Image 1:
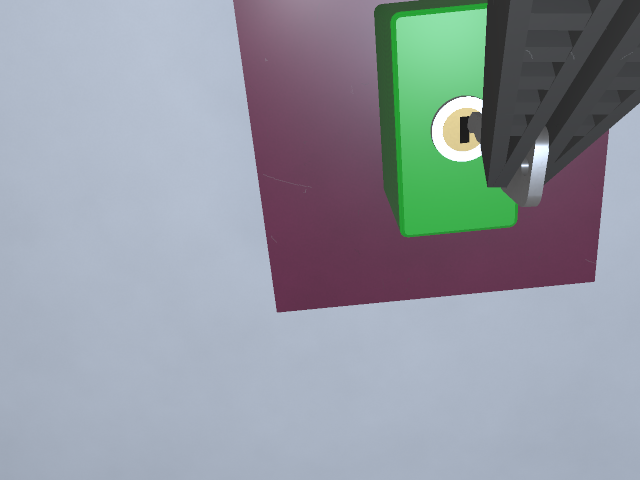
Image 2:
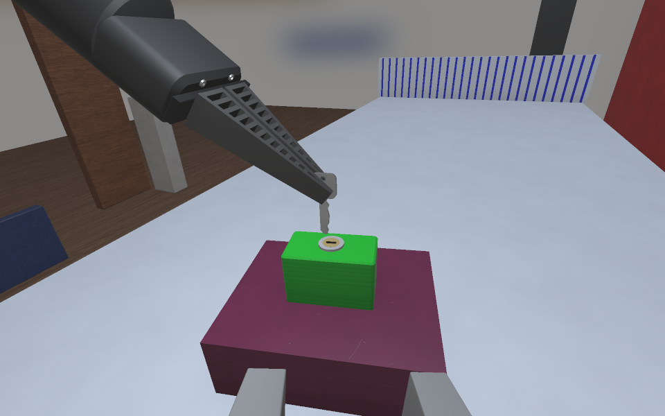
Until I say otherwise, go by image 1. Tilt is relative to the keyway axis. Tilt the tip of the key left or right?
Right
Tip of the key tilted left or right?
Left
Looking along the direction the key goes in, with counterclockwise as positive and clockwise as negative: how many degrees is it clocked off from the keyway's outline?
-5.8°
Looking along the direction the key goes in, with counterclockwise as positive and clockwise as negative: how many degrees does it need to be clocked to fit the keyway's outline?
5.8°
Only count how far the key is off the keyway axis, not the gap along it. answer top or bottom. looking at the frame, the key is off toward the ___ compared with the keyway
top
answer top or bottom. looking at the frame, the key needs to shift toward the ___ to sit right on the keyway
bottom
